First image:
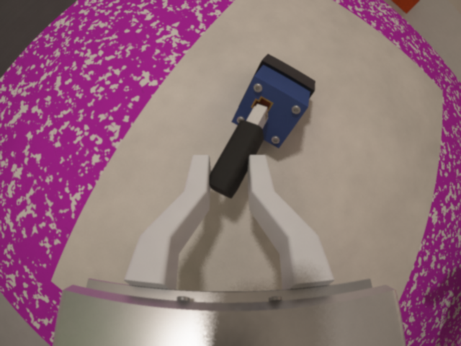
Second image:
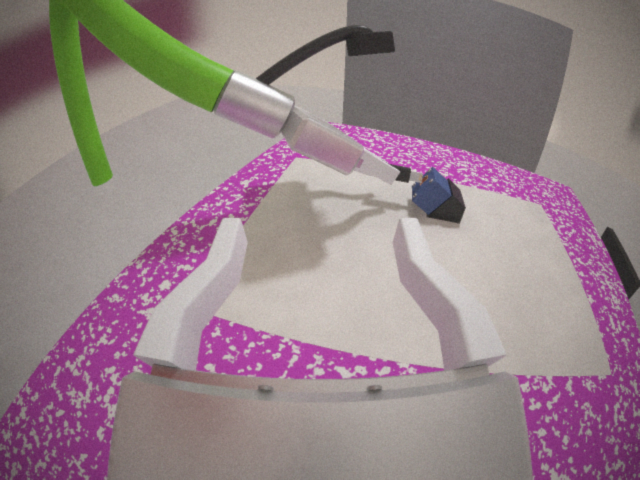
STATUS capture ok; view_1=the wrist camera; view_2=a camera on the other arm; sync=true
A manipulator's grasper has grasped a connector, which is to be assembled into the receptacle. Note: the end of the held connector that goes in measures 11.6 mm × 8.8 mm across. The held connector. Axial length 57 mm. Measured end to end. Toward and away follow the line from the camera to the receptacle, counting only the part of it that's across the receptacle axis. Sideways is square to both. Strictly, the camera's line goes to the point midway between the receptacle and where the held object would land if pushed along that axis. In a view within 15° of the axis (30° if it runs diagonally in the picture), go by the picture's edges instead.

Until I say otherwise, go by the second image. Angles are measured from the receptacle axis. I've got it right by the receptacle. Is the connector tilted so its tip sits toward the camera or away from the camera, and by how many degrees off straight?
Tip toward the camera, 11°
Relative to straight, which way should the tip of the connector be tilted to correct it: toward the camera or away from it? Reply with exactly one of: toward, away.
away
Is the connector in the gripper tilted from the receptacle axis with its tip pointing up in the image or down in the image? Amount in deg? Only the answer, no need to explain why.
up, 30 deg
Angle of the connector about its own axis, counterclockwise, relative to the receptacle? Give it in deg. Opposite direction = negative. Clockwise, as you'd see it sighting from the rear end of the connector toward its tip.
21
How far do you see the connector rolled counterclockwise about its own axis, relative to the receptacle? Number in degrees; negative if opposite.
21
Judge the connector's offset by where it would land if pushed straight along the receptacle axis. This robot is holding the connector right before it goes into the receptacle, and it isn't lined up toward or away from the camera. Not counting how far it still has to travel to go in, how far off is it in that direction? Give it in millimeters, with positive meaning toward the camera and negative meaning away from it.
+1 mm
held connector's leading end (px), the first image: (263, 110)
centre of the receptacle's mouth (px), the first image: (262, 107)
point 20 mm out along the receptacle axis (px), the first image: (254, 122)
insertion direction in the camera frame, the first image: [0.33, -0.64, 0.70]
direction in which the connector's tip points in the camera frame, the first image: [0.47, -0.86, 0.22]
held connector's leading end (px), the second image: (421, 177)
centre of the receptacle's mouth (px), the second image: (423, 180)
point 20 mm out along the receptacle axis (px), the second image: (411, 169)
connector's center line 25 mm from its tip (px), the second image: (401, 173)
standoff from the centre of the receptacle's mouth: 4 mm
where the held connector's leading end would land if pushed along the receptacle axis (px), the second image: (424, 180)
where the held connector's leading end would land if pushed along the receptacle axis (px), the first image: (264, 108)
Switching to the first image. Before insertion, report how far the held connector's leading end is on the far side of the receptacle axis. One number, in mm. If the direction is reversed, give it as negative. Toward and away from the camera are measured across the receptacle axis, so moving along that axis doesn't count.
-1
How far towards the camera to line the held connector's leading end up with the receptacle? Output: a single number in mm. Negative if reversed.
-1
